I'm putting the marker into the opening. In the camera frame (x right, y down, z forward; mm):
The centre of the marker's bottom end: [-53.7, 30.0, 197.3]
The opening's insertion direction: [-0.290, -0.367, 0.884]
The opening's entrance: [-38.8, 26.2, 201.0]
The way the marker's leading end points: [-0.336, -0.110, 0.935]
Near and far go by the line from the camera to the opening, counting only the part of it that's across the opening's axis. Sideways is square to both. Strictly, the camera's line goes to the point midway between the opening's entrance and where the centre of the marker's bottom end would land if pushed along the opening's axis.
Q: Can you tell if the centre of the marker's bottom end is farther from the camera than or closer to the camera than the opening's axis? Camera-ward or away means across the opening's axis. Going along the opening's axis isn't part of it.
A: Farther

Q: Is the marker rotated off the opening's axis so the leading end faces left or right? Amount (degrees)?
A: 4 degrees left

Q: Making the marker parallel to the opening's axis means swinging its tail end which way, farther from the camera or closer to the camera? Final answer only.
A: Farther

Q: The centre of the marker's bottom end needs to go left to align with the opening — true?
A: No
